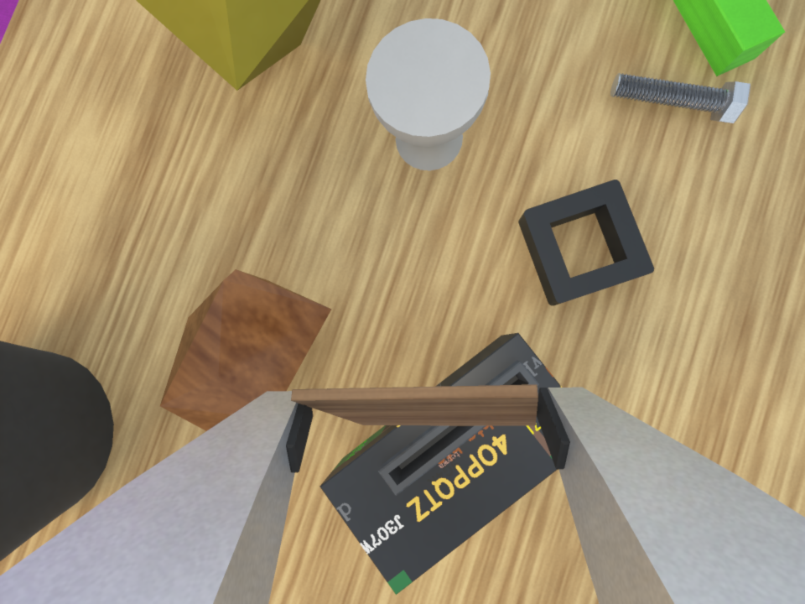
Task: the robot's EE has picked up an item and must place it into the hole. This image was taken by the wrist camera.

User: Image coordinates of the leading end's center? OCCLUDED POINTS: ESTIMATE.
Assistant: (445, 421)

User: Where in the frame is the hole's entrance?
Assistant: (458, 428)

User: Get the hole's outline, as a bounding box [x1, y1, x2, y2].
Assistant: [388, 371, 529, 485]

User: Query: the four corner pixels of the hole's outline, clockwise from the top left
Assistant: (388, 473), (519, 371), (529, 383), (397, 485)

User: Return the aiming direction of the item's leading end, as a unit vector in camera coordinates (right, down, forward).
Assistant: [0.25, 0.36, 0.90]

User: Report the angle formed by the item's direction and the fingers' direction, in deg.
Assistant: 52

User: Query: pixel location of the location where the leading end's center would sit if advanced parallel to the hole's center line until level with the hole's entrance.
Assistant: (444, 415)

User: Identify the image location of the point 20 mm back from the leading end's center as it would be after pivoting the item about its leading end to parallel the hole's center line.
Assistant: (448, 437)

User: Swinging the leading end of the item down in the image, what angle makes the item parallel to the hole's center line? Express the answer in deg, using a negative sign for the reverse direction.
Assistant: -16

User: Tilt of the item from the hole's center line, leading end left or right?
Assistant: right

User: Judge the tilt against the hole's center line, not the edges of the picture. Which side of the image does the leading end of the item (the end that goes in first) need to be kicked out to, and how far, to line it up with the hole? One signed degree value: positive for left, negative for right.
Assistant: 11°

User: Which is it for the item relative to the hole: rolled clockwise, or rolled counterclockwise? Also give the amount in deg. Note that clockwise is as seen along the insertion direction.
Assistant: 37° clockwise

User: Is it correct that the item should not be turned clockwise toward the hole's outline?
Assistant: Yes

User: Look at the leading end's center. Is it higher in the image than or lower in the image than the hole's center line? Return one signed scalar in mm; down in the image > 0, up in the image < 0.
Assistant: -3.4

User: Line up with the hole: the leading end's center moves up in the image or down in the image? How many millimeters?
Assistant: 3.4 mm down
